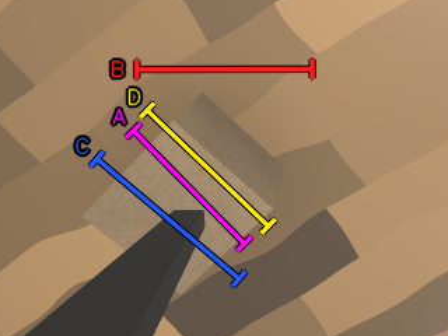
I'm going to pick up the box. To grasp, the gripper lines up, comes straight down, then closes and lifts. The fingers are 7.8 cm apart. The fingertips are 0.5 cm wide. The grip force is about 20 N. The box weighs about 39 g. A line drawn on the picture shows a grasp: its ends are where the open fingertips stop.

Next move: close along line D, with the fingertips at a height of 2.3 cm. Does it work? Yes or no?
Yes
